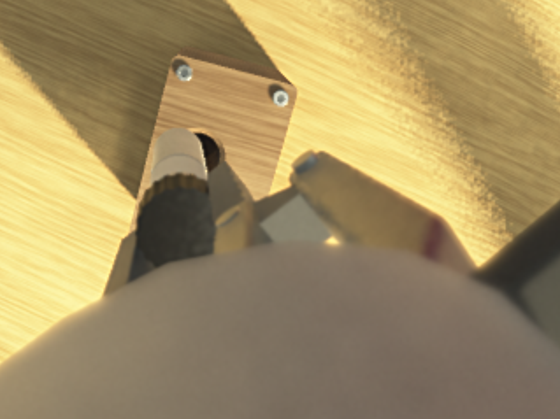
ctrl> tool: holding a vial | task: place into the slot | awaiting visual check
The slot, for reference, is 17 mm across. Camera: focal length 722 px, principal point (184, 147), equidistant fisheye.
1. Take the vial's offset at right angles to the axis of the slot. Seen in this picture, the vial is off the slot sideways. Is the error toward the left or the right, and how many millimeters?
Toward the left, 5.8 mm

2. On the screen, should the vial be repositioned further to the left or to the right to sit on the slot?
It should be repositioned further to the right.

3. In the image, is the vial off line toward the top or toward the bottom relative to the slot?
Toward the top

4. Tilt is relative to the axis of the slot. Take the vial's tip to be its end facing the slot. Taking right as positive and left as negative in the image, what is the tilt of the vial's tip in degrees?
-4°
